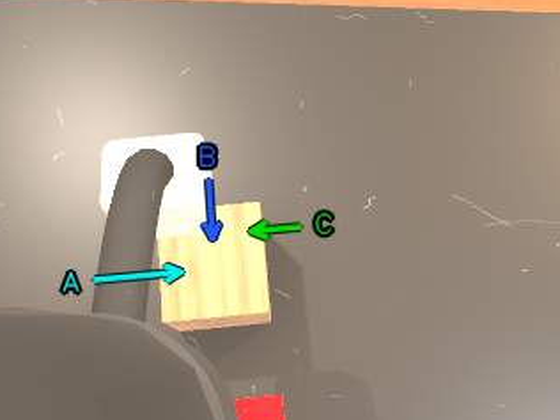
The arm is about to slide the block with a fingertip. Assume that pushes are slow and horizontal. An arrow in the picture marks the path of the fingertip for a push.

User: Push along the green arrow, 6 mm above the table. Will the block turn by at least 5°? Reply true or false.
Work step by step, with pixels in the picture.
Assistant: The push goes from (299, 227) to (251, 231).
In the picture, it goes mostly left.
The center of mass is at (217, 270). Projected to the push's height, it's at (221, 276).
The push's line passes above the center of mass.
Pushing left, above the center of mass, turns it counterclockwise.
Answer: true
